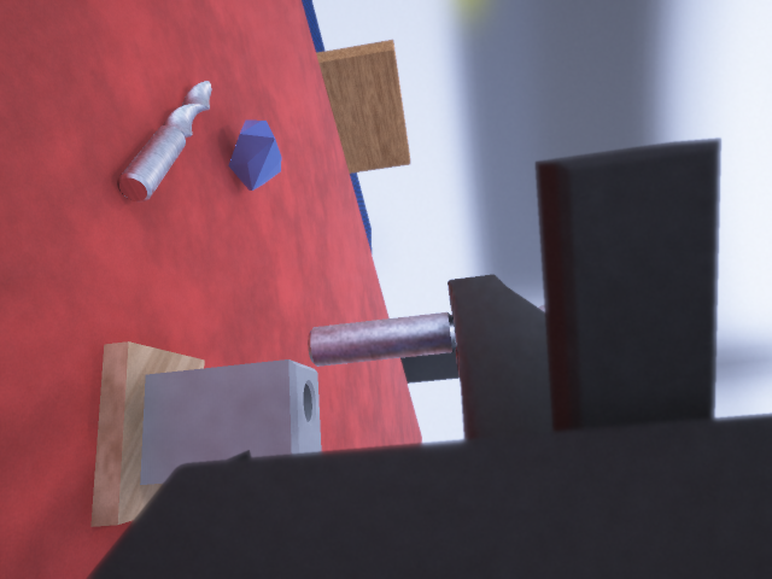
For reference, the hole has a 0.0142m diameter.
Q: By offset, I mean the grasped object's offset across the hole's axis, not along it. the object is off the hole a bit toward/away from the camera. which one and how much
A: toward, 28 mm

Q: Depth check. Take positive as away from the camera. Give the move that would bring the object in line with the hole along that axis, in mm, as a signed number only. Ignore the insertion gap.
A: +28

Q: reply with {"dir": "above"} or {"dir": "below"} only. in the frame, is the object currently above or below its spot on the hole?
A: {"dir": "above"}
